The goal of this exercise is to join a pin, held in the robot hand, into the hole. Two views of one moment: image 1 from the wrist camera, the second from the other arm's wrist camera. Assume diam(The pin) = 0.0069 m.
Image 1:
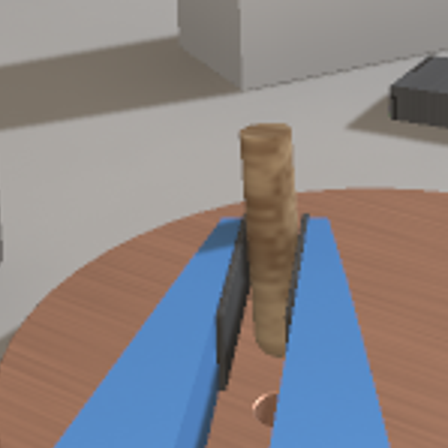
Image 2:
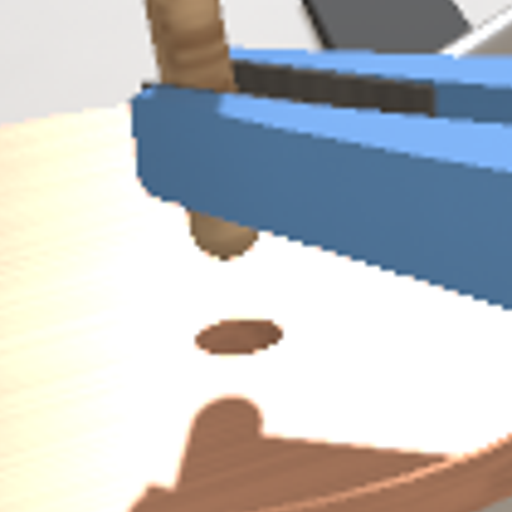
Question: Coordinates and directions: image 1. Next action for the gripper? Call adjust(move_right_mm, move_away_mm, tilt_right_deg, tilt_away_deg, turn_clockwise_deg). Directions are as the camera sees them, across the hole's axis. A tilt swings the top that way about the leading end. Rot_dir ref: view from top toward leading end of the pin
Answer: adjust(0.3, 0.2, 2, -5, 0)

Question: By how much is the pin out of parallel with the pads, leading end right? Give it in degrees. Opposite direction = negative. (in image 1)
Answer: 3
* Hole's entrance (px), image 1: [284, 408]
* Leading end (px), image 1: [281, 353]
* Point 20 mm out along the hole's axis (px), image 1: [281, 278]
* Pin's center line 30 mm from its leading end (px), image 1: [266, 146]
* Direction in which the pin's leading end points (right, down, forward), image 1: [0.05, 0.98, 0.17]
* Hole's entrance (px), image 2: [238, 336]
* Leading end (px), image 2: [231, 256]
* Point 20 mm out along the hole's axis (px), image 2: [220, 145]
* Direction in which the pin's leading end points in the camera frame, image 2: [0.16, 0.92, 0.36]
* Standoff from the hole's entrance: 9 mm
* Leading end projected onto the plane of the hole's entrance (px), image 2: [239, 337]
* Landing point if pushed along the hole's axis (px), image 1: [282, 409]
